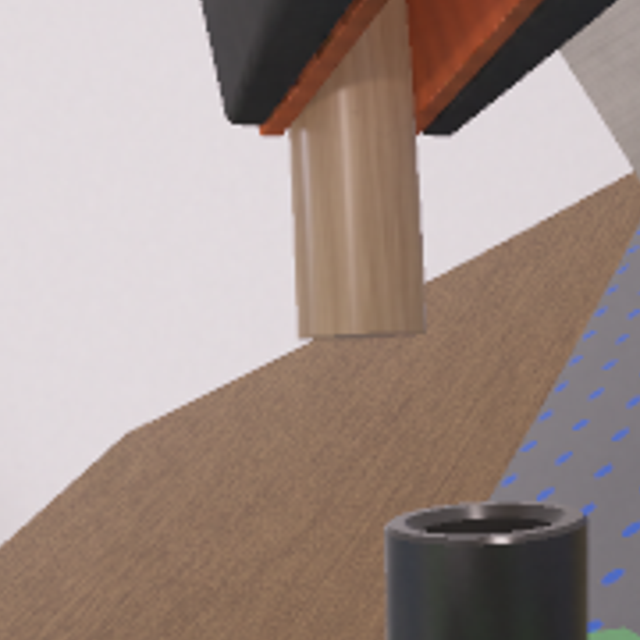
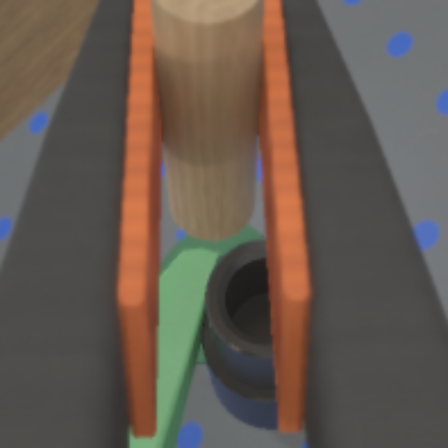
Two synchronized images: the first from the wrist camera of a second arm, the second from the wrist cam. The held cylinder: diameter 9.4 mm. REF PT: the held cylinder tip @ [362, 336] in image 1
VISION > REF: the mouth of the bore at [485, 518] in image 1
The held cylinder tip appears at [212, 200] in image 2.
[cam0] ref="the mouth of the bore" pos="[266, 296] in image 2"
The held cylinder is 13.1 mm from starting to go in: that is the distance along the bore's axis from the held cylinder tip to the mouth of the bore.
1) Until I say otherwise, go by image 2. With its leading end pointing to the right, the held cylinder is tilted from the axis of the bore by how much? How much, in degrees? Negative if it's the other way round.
-3.4
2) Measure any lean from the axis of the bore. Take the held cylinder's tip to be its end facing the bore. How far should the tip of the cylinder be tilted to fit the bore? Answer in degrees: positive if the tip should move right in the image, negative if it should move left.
+3.4°
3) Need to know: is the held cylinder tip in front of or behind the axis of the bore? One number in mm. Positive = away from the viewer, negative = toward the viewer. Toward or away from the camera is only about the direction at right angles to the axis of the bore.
7
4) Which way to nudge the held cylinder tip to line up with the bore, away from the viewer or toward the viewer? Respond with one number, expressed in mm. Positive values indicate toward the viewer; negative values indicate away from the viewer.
7
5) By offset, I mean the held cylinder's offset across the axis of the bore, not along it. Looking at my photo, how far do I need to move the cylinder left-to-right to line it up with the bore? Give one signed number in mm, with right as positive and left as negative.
+5 mm
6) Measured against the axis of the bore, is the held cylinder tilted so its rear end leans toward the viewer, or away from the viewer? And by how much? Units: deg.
away, 3.5°
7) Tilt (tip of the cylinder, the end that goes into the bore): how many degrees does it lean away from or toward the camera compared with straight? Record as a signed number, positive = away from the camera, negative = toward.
-3.5°
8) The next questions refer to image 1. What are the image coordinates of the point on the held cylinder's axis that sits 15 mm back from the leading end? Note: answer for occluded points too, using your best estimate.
[352, 130]
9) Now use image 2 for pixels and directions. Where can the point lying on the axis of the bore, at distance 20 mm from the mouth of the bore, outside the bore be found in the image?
[262, 238]
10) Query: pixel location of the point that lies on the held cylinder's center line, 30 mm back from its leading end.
[208, 56]
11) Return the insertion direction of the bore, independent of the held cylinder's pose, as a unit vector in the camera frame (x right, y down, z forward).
[0.01, 0.45, 0.89]
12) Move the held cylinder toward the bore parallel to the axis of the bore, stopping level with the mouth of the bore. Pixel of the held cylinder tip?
[219, 240]
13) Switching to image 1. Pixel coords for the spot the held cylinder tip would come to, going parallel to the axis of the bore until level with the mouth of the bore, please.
[369, 516]
